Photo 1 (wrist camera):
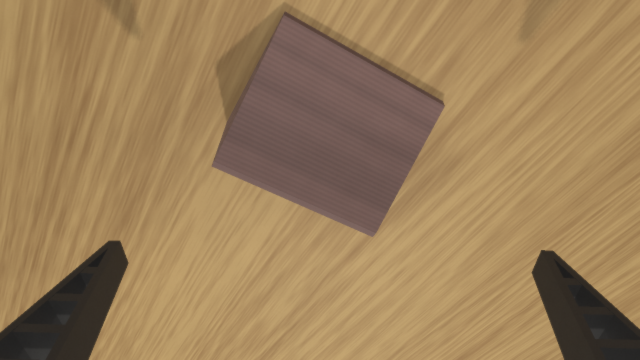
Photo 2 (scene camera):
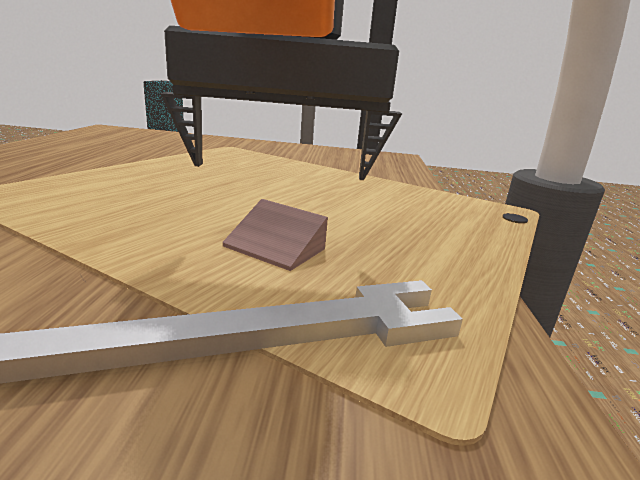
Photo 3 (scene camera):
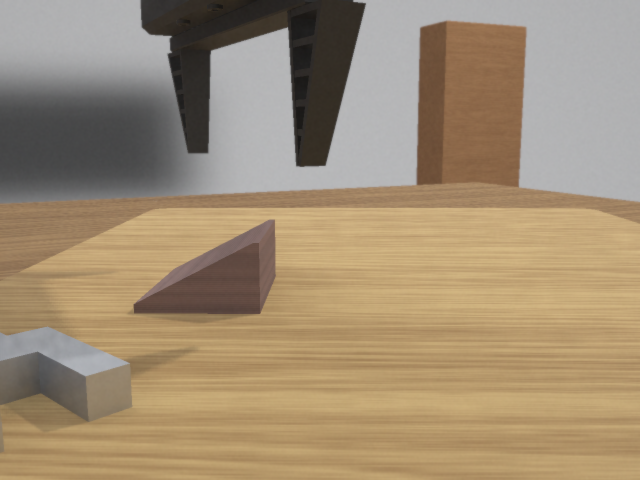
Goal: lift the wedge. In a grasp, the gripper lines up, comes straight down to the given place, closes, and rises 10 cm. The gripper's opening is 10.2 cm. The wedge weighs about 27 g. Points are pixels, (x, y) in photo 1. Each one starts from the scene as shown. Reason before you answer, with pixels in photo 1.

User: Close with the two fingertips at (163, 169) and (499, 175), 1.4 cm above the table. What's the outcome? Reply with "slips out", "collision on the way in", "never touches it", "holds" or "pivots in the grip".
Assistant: Way in: clear.
The fingers overlap it by 0.9 cm from their tips.
They meet a corner or a slope.
That's too steep for friction to hold.
Answer: slips out

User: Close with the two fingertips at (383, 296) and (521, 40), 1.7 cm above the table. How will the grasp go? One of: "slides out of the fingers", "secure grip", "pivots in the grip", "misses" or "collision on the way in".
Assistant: Way in: clear.
Between the pads: nothing. They close 0.8 cm to the side of it.
Answer: misses
